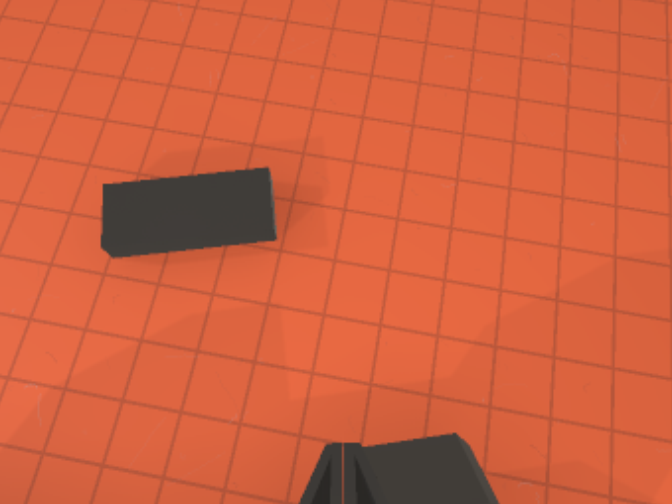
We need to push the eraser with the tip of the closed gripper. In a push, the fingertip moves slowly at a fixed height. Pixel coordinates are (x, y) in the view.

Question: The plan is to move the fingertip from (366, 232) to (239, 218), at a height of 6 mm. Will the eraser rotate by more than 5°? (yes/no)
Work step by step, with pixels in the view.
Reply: In the view, it goes mostly left.
The center of mass is at (191, 212).
The push's line passes through the center of mass.
Pushing left, through the center of mass, slides it with almost no turn.
Answer: no
